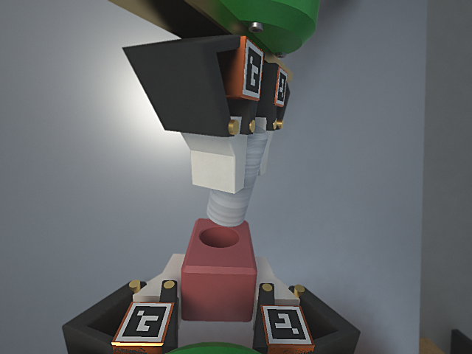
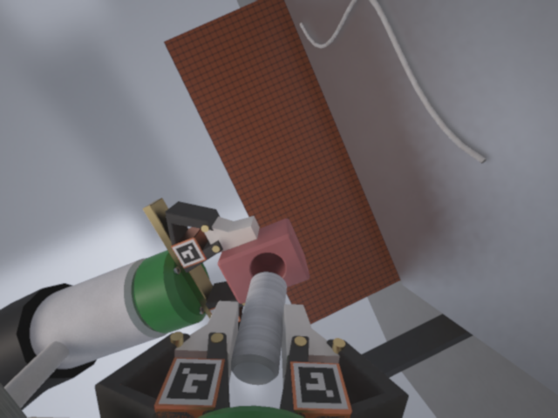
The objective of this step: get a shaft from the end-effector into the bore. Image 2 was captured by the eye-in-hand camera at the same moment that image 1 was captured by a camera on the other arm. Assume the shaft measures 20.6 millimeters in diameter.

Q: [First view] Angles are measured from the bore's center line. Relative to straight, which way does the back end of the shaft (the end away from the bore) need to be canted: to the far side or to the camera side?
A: Far side
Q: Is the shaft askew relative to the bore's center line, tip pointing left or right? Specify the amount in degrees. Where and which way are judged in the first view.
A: 8 deg left
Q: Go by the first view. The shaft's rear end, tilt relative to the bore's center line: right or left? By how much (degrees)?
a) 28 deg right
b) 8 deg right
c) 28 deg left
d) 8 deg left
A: b
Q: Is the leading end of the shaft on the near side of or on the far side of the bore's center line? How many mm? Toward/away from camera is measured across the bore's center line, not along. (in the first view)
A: 0.3 mm to the near side
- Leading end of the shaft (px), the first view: (225, 216)
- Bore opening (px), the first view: (219, 235)
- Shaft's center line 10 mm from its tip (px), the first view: (228, 201)
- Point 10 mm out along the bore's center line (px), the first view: (220, 219)
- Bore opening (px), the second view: (268, 268)
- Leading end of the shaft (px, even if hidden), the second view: (268, 283)
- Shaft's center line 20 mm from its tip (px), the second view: (263, 312)
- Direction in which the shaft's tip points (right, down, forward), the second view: [0.09, -0.49, 0.86]
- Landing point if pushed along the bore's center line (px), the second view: (269, 272)
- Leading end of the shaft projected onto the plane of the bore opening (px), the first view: (224, 236)
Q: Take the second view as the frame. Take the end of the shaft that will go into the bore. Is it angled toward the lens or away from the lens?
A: Toward the lens
